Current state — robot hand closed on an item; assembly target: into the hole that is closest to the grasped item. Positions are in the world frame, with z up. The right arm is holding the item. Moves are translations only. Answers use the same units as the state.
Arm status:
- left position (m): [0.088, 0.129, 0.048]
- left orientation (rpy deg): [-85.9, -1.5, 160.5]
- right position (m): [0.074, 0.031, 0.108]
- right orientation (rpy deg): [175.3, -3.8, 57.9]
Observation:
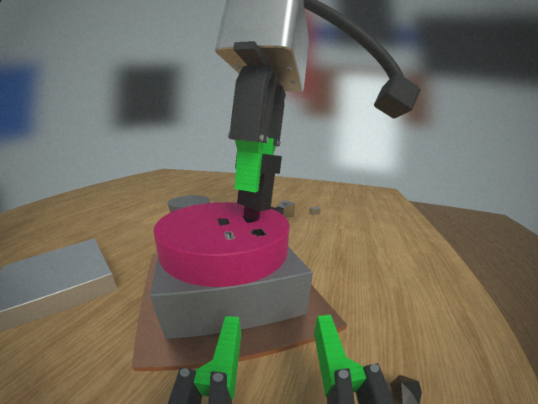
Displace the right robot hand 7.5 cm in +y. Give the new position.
[0.074, 0.106, 0.108]
